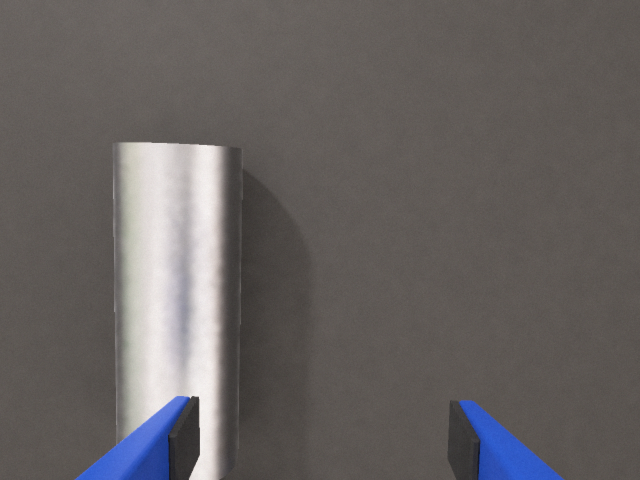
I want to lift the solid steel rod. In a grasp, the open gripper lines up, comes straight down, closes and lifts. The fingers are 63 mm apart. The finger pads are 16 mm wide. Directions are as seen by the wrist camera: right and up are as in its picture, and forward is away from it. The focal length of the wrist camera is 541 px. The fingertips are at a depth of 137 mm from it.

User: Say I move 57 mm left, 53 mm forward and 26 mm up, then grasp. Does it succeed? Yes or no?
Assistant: Yes

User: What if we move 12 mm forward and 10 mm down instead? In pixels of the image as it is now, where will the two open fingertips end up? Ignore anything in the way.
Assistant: [209, 444] and [437, 448]
